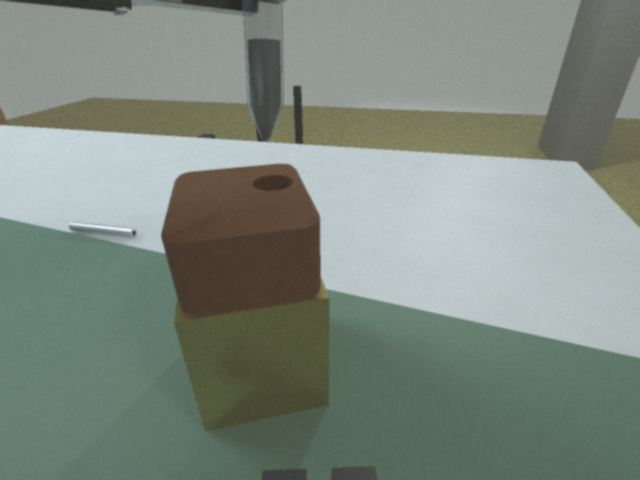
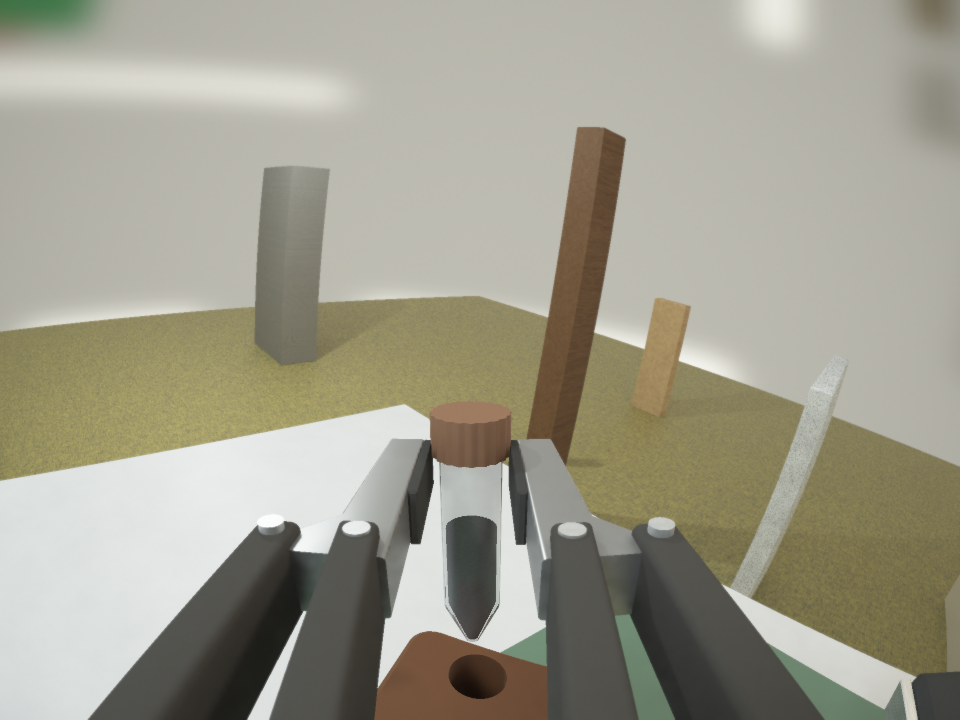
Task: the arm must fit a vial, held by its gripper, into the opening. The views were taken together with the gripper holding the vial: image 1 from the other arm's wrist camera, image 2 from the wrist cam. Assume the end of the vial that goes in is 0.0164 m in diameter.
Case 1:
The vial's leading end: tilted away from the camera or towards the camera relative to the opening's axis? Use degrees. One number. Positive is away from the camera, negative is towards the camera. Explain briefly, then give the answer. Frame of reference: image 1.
If it were straight, the vial would be seen about 74° from end-on
It's seen about 84° from end-on
Its top leans 84 - 74 = 10° away from the camera, so its leading end points towards the camera
Answer: -10

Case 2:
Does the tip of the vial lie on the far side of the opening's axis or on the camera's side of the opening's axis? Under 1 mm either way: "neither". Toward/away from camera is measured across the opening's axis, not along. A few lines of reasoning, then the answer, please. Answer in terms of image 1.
Image 1: leading end at (266, 139), opening at (272, 182)
Image 2: leading end at (472, 637), opening at (477, 676)
Let g be the gap along the axis, d the offset away from image 1's camera, and s the offset to the right in image 1
s ≈ -1.2 mm
In image 1 it looks 19.7 mm out along the axis: 0.92 g + 0.38 d = 19.7
In image 2 it looks -4.2 mm across the axis (right is positive): -0.97 d + 0.24 s = -4.2
Solving: g = 19.7 mm, d = 4.0 mm
Answer: far side

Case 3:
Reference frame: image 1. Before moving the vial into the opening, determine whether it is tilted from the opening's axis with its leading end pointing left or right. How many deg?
left, 3 deg
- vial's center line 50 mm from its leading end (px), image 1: (263, 16)
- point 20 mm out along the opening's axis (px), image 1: (269, 141)
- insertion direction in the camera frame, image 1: [0.02, 0.86, 0.52]
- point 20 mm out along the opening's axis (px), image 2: (486, 639)
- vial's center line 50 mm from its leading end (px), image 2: (471, 497)
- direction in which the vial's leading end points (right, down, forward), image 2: [0.00, 0.98, 0.18]
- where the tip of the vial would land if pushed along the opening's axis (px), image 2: (465, 673)
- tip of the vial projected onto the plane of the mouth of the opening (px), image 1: (270, 179)
